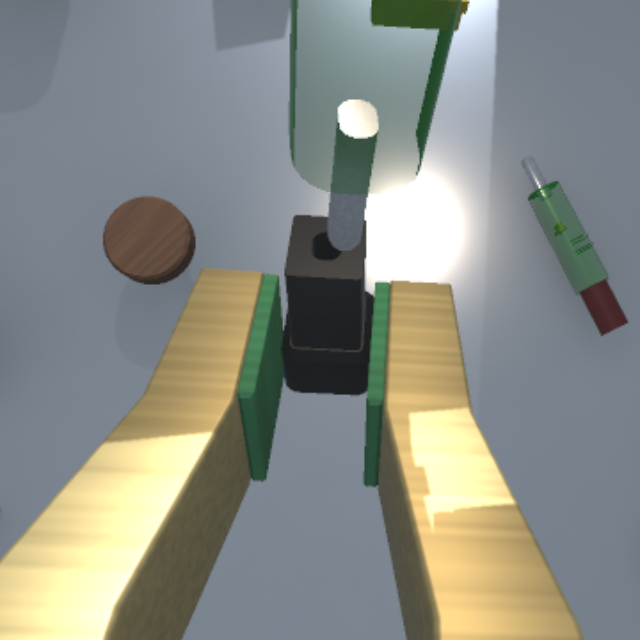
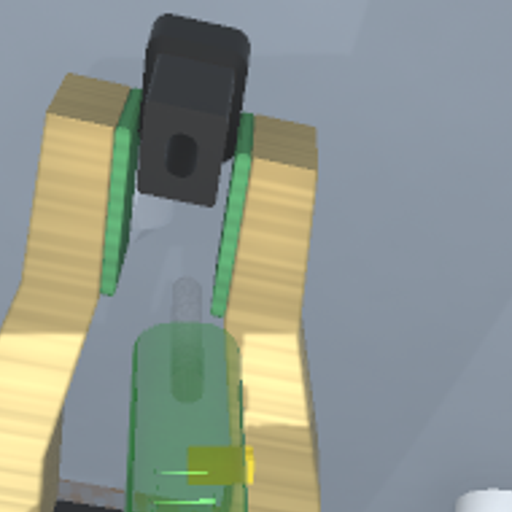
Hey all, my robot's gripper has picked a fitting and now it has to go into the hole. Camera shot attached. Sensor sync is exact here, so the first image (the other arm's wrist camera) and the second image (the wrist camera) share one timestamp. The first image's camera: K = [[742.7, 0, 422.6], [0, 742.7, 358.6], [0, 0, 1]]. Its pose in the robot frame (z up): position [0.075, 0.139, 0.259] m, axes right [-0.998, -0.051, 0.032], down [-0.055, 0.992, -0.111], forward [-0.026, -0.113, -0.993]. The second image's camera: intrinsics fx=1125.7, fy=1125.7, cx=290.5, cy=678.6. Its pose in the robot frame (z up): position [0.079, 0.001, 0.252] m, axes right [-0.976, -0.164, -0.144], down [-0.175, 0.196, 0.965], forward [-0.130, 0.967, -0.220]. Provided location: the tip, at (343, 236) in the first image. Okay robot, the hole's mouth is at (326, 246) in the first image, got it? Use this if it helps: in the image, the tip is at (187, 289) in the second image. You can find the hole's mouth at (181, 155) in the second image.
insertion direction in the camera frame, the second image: [0.02, -0.74, 0.67]
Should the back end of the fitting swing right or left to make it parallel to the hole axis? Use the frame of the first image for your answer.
left
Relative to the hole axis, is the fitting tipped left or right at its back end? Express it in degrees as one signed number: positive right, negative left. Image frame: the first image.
5
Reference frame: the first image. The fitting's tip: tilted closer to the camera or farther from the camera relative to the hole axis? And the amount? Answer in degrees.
farther, 7°
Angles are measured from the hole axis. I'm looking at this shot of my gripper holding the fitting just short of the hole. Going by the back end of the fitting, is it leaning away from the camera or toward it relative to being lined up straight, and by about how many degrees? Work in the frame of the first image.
Toward the camera, 7°
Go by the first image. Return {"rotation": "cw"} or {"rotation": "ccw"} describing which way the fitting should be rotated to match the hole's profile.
{"rotation": "cw"}
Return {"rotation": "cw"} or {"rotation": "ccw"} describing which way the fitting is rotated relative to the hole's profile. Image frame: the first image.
{"rotation": "ccw"}
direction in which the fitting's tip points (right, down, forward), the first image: [-0.17, 0.48, 0.86]
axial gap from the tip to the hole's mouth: 11.3 mm
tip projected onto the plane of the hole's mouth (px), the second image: (194, 241)
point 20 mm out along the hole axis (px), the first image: (321, 105)
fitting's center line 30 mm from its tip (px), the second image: (187, 482)
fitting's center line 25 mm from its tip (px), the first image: (369, 27)
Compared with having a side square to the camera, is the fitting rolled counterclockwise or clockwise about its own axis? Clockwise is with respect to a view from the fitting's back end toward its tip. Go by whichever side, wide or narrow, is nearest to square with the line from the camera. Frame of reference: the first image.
counterclockwise
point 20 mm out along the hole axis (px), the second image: (164, 240)
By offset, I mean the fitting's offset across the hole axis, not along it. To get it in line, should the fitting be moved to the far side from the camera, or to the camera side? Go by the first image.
To the far side from the camera, 9.9 mm.
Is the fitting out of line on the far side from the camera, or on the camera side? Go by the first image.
On the camera side, 9.9 mm.
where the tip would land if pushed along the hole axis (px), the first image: (344, 307)
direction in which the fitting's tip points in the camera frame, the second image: [-0.05, -0.82, 0.56]
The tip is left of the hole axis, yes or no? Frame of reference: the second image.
no
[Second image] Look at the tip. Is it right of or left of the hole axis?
right
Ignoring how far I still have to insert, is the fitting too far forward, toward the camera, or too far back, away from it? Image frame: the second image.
It's too far back.
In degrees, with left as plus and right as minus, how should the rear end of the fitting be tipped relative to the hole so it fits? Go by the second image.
+6°
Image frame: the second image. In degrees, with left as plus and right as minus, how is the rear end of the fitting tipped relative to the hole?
-6°
